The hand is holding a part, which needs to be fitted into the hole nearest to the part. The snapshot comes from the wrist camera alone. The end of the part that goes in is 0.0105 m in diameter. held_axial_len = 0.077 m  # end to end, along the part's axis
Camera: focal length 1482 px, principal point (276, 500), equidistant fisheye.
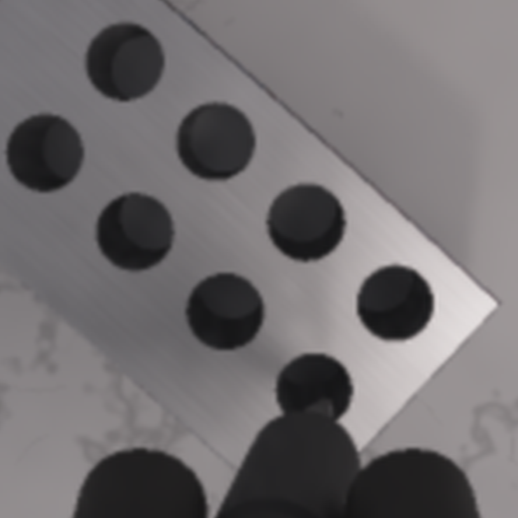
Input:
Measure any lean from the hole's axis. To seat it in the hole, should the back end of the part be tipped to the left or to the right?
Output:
right
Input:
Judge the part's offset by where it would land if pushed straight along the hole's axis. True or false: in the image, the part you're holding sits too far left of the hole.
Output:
False
